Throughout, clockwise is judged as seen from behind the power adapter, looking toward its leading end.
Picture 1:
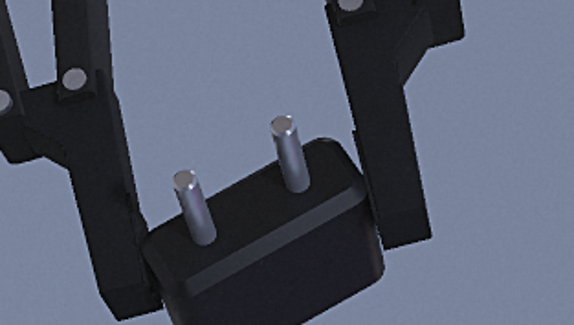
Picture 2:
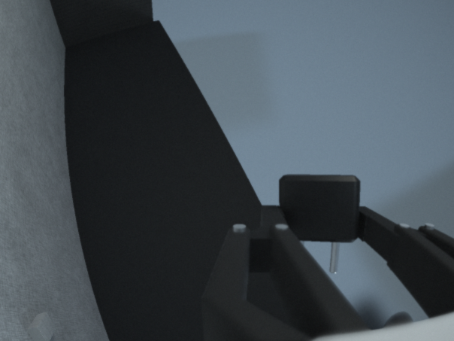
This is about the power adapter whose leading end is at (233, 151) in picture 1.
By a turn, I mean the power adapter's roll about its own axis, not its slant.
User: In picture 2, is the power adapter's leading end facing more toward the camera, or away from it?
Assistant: Away
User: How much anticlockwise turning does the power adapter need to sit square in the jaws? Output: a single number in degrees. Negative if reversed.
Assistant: 18
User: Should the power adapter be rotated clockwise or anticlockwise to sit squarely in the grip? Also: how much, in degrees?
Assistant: 18° anticlockwise
